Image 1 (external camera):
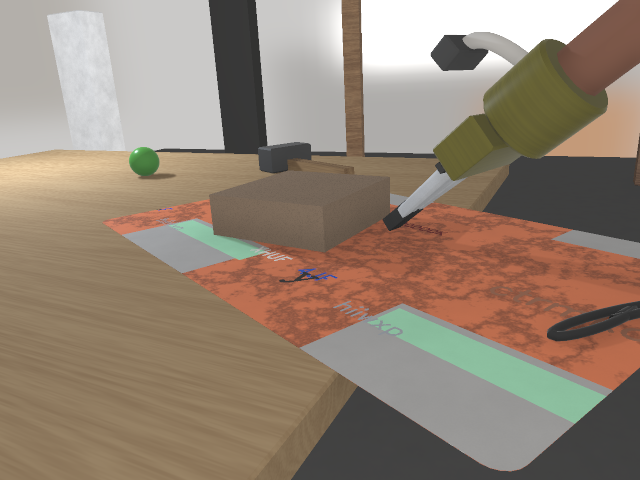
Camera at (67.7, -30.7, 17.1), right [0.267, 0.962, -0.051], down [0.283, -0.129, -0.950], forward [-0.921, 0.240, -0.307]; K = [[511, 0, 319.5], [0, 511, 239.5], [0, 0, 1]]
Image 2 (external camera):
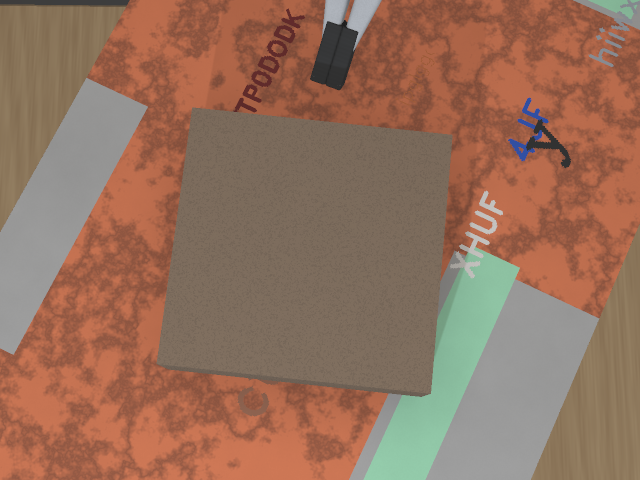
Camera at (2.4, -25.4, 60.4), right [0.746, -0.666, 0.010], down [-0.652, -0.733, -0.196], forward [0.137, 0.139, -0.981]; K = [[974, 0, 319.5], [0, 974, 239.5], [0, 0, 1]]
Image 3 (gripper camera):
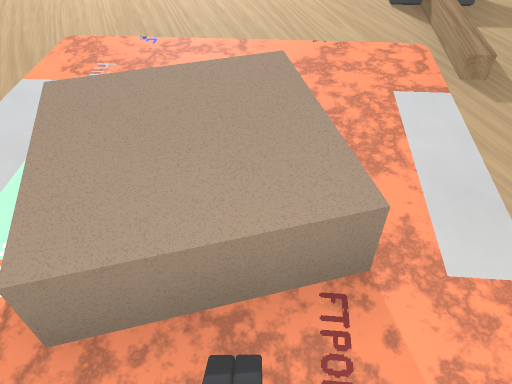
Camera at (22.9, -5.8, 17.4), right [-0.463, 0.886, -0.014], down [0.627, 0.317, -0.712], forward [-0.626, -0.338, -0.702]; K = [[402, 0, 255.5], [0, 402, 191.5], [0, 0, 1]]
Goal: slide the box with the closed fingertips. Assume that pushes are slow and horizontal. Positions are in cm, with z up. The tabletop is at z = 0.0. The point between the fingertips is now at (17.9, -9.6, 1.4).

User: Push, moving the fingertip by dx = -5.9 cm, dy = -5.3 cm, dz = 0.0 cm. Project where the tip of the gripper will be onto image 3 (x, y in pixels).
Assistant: (203, 223)

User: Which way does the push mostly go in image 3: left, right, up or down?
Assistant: up

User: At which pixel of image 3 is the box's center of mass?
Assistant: (190, 166)

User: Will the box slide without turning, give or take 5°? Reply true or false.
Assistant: true
